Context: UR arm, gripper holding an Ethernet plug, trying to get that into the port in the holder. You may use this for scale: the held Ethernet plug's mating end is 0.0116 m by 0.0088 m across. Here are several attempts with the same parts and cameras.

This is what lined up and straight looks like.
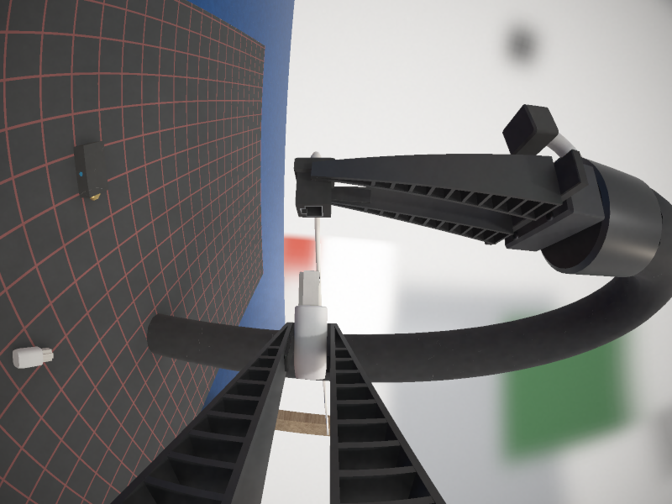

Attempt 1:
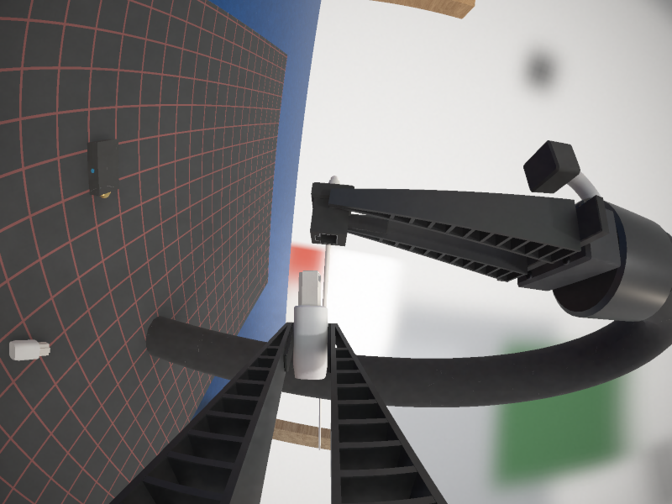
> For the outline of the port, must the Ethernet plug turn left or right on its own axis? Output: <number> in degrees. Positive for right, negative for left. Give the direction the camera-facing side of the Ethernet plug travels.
5
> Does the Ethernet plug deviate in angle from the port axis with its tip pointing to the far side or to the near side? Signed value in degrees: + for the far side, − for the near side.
-2
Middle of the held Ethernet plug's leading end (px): (312, 273)

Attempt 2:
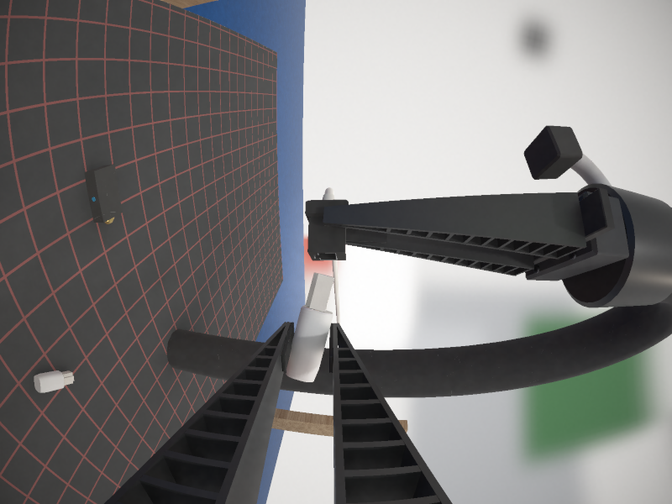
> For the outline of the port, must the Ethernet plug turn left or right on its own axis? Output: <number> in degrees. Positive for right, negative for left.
-4
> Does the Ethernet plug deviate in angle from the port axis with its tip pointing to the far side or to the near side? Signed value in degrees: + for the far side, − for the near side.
-8
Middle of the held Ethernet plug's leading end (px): (326, 275)

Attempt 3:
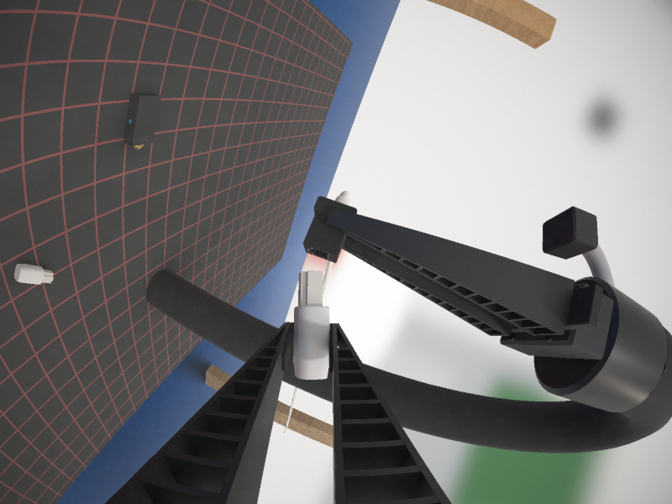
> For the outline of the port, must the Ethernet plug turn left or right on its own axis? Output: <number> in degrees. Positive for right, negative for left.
-18
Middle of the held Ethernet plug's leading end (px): (312, 273)

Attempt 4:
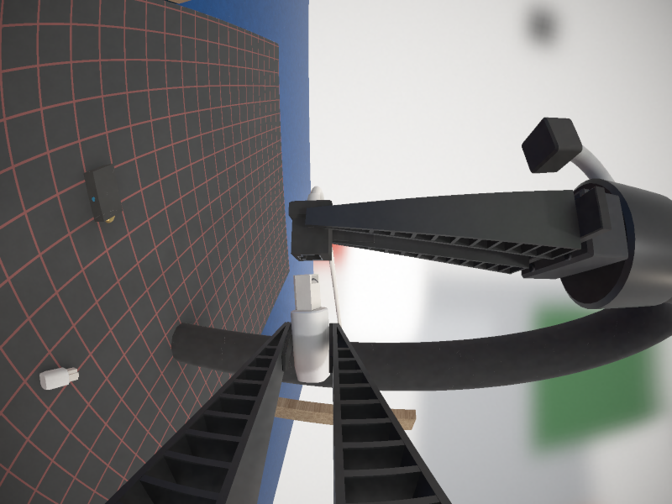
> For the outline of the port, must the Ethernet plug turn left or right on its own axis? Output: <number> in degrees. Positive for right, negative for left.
12
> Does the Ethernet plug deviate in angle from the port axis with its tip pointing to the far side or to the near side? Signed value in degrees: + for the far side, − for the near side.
-8
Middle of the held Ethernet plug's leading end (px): (307, 274)

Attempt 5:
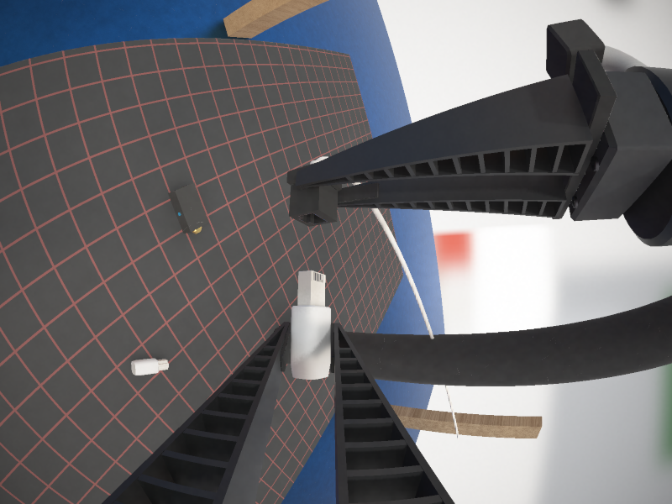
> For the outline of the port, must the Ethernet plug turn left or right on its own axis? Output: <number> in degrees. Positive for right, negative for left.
0
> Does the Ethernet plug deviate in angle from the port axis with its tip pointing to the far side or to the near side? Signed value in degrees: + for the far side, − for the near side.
0
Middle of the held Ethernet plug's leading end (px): (312, 273)
